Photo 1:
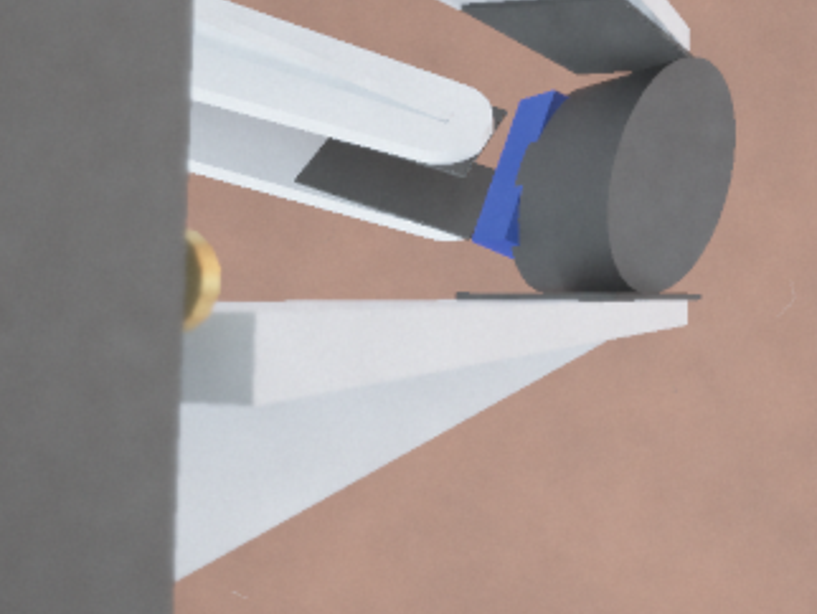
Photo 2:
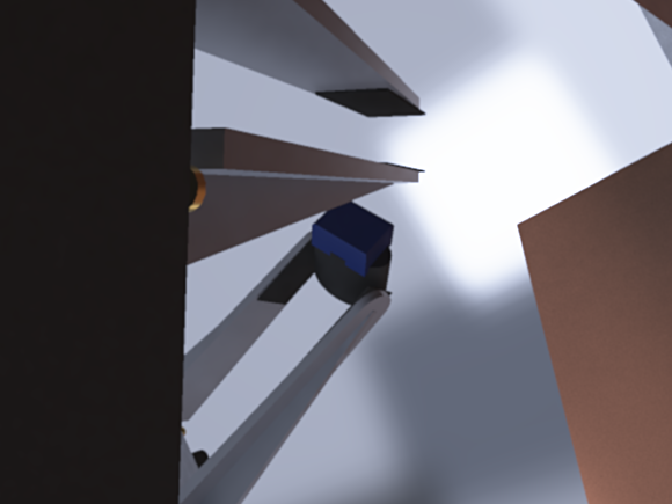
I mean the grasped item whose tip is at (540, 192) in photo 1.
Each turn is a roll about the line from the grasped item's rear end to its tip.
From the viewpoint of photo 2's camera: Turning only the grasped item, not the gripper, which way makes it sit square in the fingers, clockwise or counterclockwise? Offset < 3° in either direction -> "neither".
clockwise
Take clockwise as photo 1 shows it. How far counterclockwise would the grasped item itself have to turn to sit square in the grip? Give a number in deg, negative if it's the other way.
20
